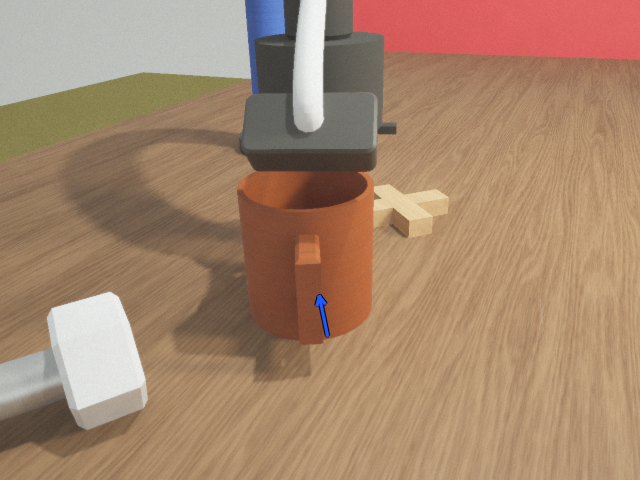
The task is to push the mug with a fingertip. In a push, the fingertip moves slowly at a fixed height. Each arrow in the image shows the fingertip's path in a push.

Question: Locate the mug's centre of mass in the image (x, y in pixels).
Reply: (308, 260)
